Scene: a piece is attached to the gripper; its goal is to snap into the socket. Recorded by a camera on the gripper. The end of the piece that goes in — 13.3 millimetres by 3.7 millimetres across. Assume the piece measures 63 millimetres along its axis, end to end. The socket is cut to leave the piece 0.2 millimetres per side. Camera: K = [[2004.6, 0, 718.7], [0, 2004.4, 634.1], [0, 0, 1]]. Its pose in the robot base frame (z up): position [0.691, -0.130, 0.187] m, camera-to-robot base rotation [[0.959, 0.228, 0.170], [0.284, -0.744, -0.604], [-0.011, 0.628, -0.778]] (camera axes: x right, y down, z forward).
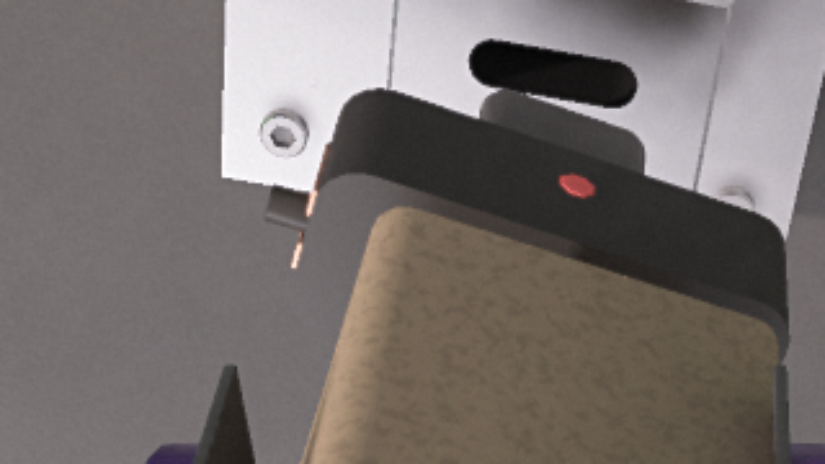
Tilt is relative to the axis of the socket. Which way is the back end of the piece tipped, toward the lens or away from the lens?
Away from the lens

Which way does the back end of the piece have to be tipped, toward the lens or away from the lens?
Toward the lens

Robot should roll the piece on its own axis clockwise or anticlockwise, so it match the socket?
anticlockwise

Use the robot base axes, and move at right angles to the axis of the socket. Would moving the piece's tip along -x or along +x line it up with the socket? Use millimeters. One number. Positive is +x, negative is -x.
-2

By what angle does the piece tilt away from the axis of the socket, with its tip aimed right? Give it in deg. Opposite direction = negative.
-1

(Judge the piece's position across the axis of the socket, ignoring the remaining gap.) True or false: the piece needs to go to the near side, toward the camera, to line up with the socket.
True

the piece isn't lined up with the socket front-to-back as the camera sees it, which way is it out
back, away from the camera

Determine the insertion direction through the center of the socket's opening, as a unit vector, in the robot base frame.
[0.00, 0.00, -1.00]

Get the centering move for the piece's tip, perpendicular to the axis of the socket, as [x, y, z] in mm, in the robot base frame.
[-1.6, 0.7, 0.0]

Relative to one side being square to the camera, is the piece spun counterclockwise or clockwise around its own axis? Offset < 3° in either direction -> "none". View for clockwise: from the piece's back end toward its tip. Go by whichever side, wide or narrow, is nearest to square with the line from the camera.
Clockwise
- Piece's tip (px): [563, 129]
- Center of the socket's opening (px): [553, 74]
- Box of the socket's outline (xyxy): [469, 39, 637, 108]
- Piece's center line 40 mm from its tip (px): [527, 441]
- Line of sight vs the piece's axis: 29°
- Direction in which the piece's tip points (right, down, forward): [0.00, -0.68, 0.74]
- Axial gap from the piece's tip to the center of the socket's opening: 8 mm
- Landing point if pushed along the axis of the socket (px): [570, 87]
